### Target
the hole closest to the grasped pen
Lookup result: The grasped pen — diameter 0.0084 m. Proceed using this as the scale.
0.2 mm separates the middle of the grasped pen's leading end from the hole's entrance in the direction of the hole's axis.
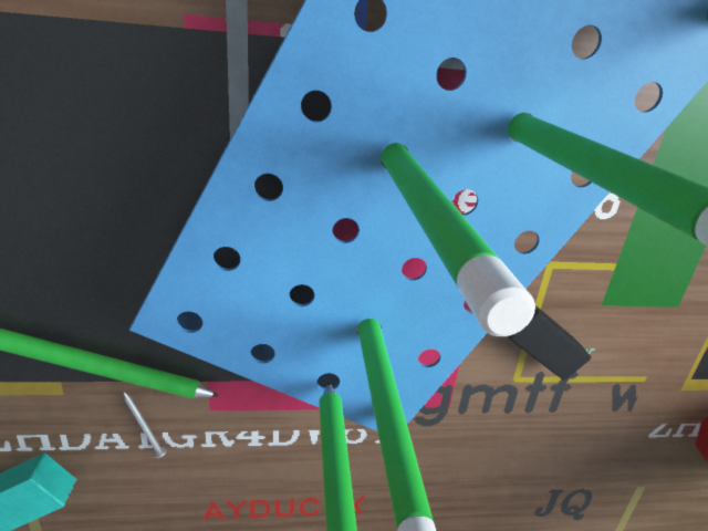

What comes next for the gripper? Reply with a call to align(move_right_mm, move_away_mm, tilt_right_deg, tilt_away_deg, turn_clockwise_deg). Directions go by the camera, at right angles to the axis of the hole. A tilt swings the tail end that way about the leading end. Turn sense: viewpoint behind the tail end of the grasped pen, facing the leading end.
align(0.0, -0.1, 0, 0, 0)
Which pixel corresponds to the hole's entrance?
(328, 382)
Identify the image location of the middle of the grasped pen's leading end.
(328, 382)
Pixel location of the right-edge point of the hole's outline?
(339, 381)
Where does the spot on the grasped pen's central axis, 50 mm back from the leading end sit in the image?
(338, 495)
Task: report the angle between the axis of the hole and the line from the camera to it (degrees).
41°
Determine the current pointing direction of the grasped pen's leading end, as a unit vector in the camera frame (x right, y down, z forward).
[-0.11, -0.45, 0.89]
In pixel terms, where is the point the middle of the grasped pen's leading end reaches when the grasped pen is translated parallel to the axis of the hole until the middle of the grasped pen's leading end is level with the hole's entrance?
(328, 382)
